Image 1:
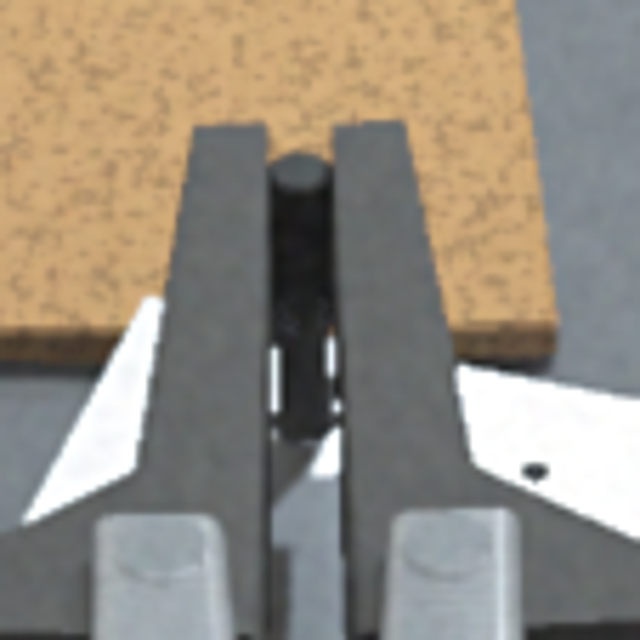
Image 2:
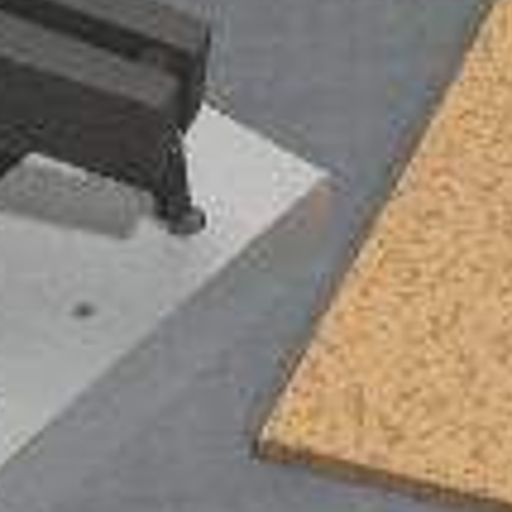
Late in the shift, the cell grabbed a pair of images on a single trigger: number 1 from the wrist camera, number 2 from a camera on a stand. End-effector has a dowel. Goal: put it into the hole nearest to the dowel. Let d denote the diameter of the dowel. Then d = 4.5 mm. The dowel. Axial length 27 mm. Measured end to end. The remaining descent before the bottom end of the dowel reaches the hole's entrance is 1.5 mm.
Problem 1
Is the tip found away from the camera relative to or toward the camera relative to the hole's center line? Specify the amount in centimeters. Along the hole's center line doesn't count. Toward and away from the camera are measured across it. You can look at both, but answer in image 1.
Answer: Toward, 0.15 cm
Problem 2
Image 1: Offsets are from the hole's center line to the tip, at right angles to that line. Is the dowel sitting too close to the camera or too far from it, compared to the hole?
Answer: Too close
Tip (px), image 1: (304, 422)
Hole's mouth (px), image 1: (303, 420)
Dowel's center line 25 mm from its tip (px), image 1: (300, 187)
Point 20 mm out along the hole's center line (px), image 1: (300, 241)
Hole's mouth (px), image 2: (185, 221)
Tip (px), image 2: (173, 210)
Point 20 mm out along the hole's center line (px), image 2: (169, 108)
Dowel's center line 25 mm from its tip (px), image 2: (154, 69)
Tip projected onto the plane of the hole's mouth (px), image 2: (175, 218)
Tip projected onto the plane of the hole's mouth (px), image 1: (304, 434)
